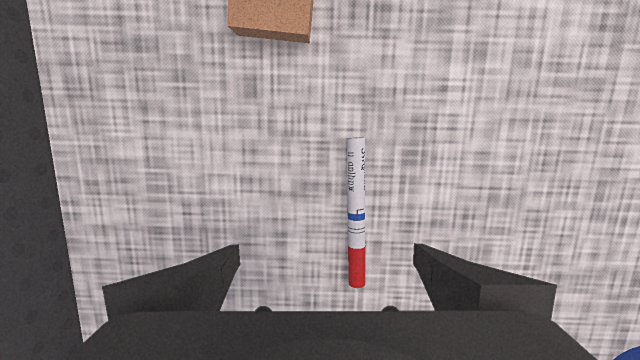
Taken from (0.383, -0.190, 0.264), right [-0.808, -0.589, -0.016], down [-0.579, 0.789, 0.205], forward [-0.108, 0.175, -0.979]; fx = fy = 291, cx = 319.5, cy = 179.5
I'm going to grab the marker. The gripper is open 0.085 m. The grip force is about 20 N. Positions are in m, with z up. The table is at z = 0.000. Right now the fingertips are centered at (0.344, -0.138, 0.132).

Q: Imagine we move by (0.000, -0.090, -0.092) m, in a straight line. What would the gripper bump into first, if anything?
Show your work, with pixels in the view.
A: Path of the gripper's tip: (326, 253) to (397, 108)
Height above the table: 0.132 m to 0.040 m
Nothing is in the way.
Answer: Nothing
